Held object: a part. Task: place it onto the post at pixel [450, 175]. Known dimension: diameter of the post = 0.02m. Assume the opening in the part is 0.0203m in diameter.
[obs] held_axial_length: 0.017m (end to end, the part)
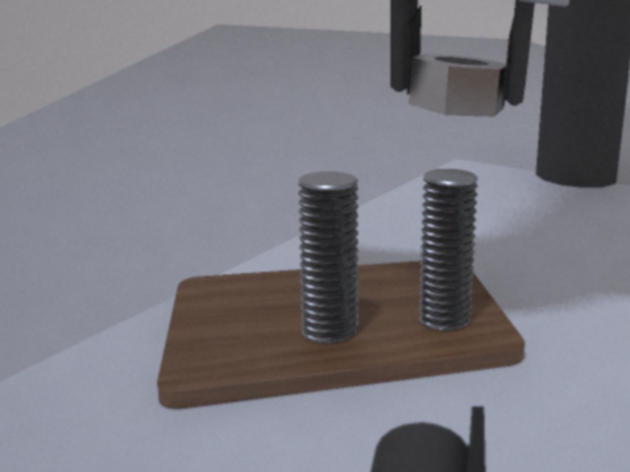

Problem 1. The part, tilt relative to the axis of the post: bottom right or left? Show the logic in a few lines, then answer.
Bottom at (457, 107)
10 mm back along its center line: (459, 80)
If it were straight, that would be at (458, 80)
The difference has a component of 1.2 px right
At about 2.73 px/mm, that's 1.2 / 2.73 = 0.4 mm
Its top leans asin(0.4 / 10) = 2° that way, so its bottom points left
Final answer: Left
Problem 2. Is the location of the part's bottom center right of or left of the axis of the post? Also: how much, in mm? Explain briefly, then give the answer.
Bottom at (457, 107), post at (450, 175)
Gap along the axis ≈ 20.9 mm
Pushed straight on, it lands at (455, 161)
Its miss has a component of 3.7 px right
Scale that way ≈ 2.73 px/mm
Offset = 3.7 / 2.73 = 1.4 mm
Final answer: Right, 1.4 mm
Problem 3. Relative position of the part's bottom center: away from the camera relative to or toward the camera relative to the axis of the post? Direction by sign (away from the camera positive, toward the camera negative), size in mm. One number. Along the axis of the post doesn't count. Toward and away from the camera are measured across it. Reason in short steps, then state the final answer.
Bottom at (457, 107), post at (450, 175)
Gap along the axis ≈ 20.9 mm
Pushed straight on, it lands at (455, 161)
Its miss has a component of 13.6 px away from the camera
Scale that way ≈ 0.68 px/mm
Offset = 13.6 / 0.68 = 20.0 mm
Final answer: 20.0
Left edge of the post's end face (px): (425, 173)
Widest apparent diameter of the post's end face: 51 px
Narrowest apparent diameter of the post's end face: 13 px
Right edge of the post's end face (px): (476, 176)
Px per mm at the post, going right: 2.8
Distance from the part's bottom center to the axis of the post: 20.0 mm
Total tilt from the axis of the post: 3 deg
